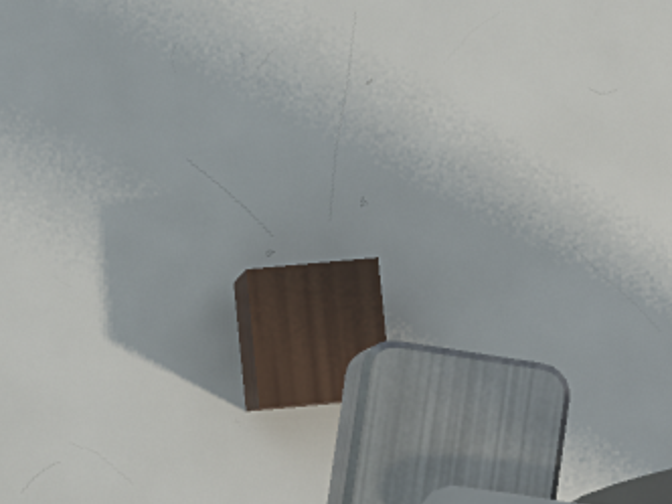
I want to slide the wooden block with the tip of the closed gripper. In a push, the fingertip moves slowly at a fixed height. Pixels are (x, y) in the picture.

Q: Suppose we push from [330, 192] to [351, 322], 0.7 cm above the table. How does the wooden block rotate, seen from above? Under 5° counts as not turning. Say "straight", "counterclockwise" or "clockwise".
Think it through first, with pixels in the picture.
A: In the picture, it goes mostly down.
The center of mass is at [309, 337]. Projected to the push's height, it's at [303, 340].
The push's line passes right of the center of mass.
Pushing down, right of the center of mass, turns it clockwise.
Answer: clockwise
